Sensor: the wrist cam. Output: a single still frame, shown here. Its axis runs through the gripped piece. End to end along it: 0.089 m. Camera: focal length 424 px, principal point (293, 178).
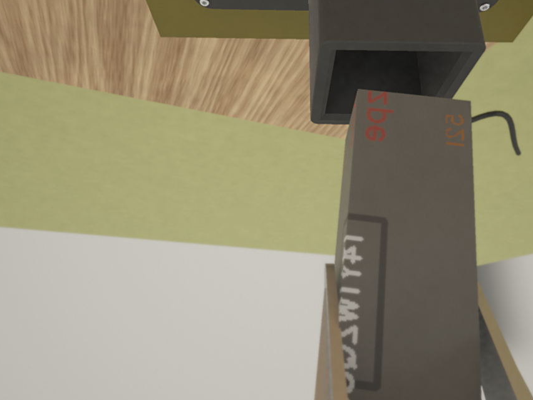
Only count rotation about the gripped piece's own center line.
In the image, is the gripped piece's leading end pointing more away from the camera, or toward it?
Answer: Away
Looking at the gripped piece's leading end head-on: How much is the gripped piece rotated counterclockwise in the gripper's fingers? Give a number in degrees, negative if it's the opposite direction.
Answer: 0
